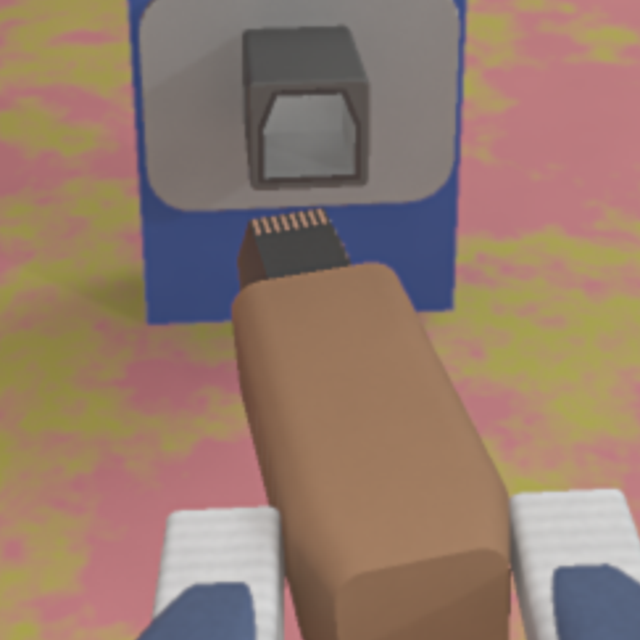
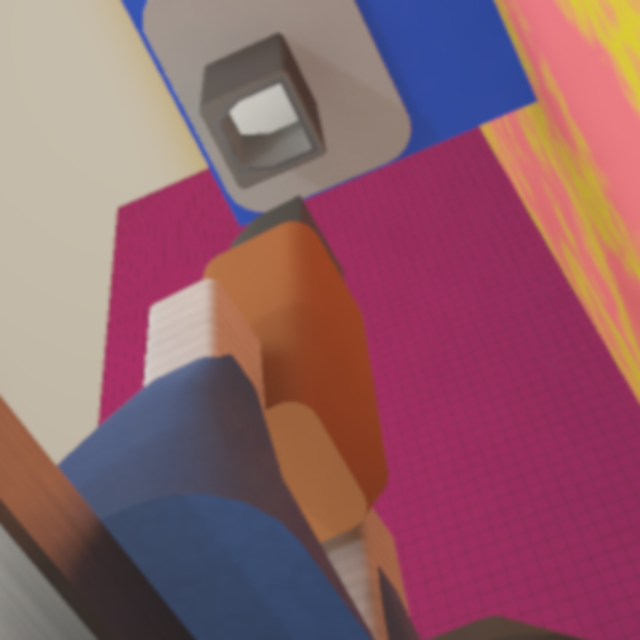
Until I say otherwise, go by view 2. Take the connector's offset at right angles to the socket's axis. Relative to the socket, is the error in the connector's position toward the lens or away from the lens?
Away from the lens
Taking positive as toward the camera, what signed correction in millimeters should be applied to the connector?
+5.1 mm
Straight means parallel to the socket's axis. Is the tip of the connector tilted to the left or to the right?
The tip is tilted to the right.
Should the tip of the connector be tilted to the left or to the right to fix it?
The tip should be tilted to the left.
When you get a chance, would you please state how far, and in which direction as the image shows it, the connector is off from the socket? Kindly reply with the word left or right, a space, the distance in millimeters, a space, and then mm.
right 2.0 mm
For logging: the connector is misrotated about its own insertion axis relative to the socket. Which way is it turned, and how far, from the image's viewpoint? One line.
counterclockwise 4 degrees
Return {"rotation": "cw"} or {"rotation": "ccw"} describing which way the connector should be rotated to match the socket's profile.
{"rotation": "cw"}
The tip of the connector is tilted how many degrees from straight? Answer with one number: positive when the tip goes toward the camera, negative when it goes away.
-6°
